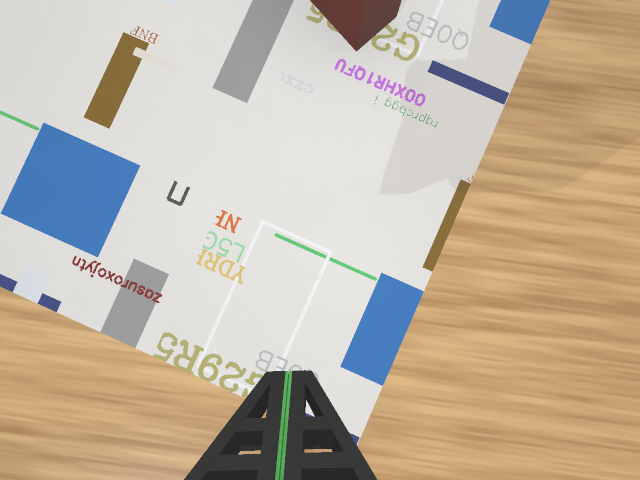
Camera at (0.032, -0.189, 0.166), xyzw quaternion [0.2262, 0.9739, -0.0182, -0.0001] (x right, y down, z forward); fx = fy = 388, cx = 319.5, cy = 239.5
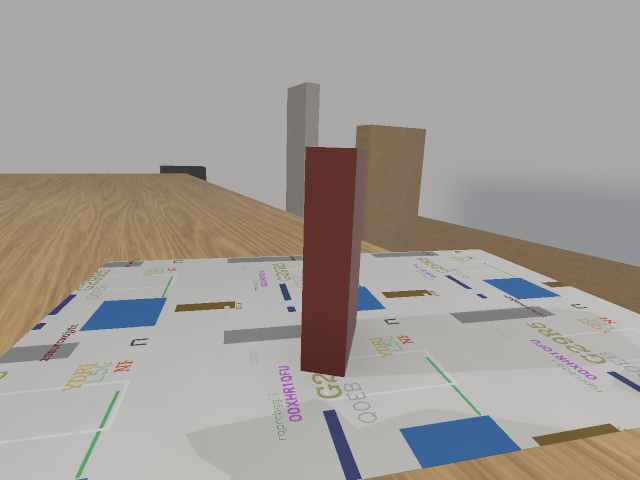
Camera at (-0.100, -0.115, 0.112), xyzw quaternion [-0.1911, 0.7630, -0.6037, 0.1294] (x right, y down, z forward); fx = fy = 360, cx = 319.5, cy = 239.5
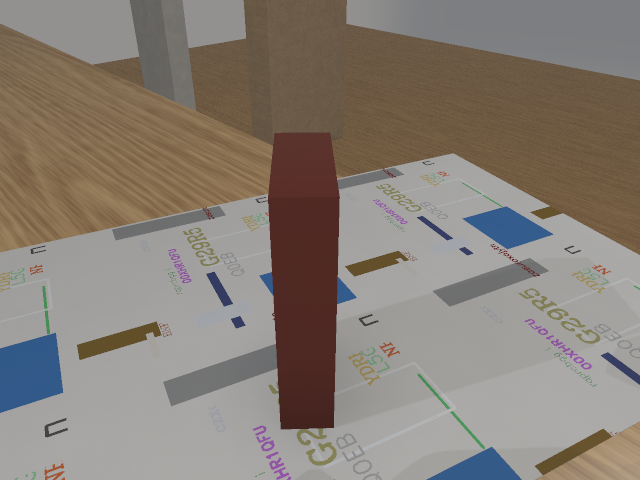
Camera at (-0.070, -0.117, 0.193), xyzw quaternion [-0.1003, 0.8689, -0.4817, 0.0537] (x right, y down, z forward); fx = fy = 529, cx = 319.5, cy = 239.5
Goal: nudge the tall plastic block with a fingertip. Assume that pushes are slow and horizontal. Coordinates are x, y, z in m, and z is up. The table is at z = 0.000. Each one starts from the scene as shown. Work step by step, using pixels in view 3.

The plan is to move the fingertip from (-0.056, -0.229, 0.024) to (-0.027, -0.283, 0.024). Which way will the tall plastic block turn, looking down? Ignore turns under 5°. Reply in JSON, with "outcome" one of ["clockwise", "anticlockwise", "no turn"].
Center of mass: (304, 284)
Path: (351, 479) to (310, 358)
The line of the push goes through the center of mass.
That leaves almost no lever to turn it.
Answer: {"outcome": "no turn"}

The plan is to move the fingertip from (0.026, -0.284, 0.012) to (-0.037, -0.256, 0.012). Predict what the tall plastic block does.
Center of mass: (304, 284)
Path: (202, 357) to (316, 430)
Looking along the push, its line passes 0.028 m right of the center of mass.
Pushing on the right turns it counterclockwise.
Answer: It slides, and turns counterclockwise by about 15° (seen from above).

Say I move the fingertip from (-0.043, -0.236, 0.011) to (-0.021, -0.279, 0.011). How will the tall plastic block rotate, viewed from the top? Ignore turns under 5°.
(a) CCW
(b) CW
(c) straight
Center of mass: (304, 284)
Path: (320, 475) to (293, 382)
Looking along the push, its line passes 0.008 m left of the center of mass.
Pushing on the left turns it clockwise.
Answer: b

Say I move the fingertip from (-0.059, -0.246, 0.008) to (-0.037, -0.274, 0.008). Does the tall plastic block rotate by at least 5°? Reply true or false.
Center of mass: (304, 284)
Path: (367, 468) to (326, 401)
Looking along the push, its line passes 0.001 m left of the center of mass.
That leaves almost no lever to turn it.
Answer: false

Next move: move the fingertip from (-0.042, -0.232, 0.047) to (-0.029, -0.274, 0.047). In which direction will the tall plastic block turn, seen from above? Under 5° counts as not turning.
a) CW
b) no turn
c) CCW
Center of mass: (304, 284)
Path: (314, 421) to (307, 332)
The line of the push goes through the center of mass.
That leaves almost no lever to turn it.
Answer: b
